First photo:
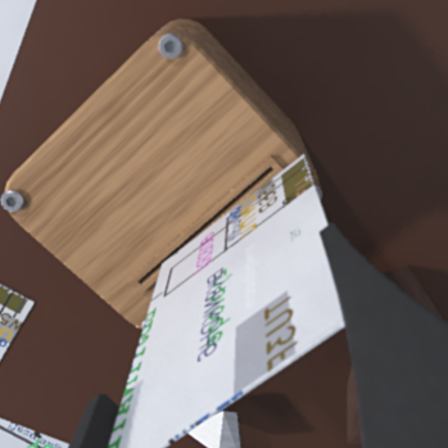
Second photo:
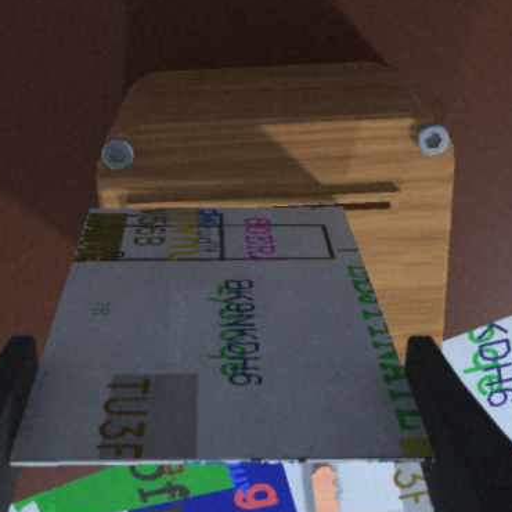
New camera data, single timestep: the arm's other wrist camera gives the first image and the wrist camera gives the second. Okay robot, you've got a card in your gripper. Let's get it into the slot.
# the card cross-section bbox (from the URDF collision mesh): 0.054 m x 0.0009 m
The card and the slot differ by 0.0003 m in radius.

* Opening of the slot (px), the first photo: (203, 227)
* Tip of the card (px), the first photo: (231, 211)
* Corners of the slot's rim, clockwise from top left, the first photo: (139, 280), (268, 168), (272, 172), (143, 283)
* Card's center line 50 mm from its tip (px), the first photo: (226, 296)
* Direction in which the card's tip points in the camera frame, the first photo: [0.04, -0.31, 0.95]
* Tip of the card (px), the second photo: (216, 209)
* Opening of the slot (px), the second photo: (263, 210)
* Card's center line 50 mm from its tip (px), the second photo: (219, 323)
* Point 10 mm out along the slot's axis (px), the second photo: (265, 227)
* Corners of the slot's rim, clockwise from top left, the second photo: (140, 212), (386, 201), (386, 208), (140, 219)
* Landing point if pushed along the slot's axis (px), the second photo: (216, 206)
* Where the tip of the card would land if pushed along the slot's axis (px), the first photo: (231, 209)
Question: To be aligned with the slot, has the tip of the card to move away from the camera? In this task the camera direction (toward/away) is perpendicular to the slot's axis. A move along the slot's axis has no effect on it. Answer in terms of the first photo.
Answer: Yes
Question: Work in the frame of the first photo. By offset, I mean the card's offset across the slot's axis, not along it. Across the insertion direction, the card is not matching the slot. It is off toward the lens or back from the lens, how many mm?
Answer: Toward the lens, 6.1 mm.
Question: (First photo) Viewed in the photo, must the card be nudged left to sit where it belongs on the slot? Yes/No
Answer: Yes
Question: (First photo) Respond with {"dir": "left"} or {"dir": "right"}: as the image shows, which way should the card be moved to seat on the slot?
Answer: {"dir": "left"}
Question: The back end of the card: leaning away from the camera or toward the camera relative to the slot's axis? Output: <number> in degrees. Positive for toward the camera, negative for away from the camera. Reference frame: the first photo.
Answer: 1
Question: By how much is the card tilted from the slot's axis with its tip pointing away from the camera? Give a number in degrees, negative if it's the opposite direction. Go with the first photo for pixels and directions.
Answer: 1
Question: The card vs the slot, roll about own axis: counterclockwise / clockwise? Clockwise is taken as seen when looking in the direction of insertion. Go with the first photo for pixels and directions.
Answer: Clockwise
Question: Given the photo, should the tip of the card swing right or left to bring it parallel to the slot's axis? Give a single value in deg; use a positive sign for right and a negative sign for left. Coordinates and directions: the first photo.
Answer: -2
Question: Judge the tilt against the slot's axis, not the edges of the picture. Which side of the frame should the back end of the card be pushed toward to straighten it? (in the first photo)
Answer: Right
